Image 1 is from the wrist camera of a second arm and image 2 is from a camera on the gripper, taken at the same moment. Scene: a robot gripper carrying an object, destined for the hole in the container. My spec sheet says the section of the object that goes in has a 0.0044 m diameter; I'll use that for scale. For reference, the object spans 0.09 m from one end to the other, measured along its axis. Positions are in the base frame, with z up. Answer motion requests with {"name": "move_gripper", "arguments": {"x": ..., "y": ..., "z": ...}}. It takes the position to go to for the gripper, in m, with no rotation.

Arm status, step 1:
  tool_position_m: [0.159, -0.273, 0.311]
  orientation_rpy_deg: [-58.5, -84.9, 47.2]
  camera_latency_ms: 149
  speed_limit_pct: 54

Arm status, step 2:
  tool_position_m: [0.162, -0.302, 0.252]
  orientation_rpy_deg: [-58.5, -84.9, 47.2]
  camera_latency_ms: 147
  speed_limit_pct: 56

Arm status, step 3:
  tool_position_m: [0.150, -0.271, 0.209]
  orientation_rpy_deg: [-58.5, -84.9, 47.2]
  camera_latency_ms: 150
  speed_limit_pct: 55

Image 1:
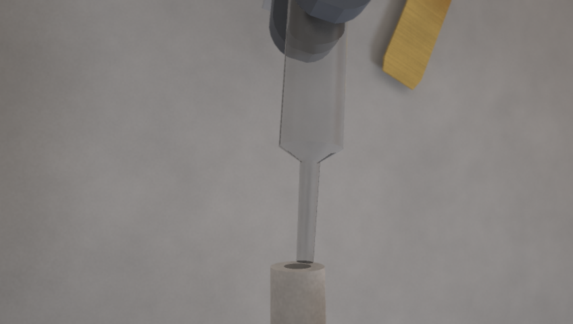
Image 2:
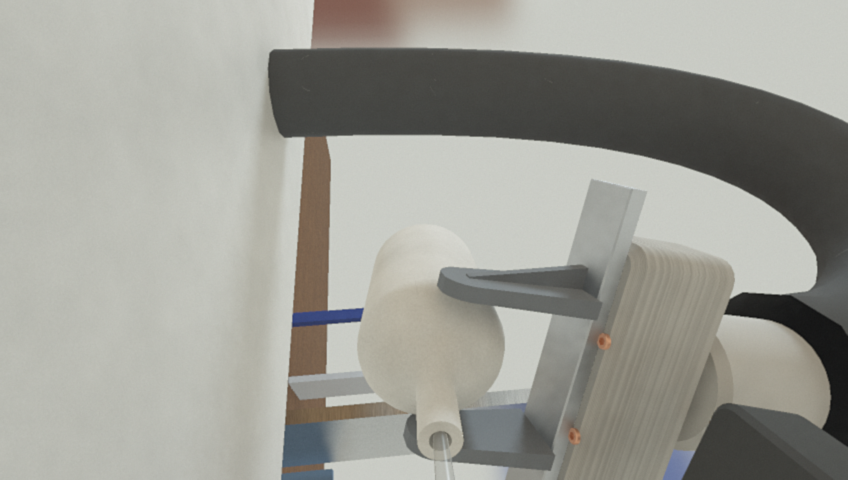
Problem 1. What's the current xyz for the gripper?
[0.150, -0.271, 0.209]

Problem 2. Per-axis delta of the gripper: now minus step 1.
[-0.009, 0.002, -0.102]

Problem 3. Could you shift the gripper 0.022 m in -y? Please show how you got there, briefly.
Now at [0.150, -0.271, 0.209]
Move by [0.000, -0.022, 0.000]
x: 0.150 + 0.000 = 0.150
y: -0.271 - 0.022 = -0.293
z: 0.209 + 0.000 = 0.209
So: {"name": "move_gripper", "arguments": {"x": 0.150, "y": -0.293, "z": 0.209}}
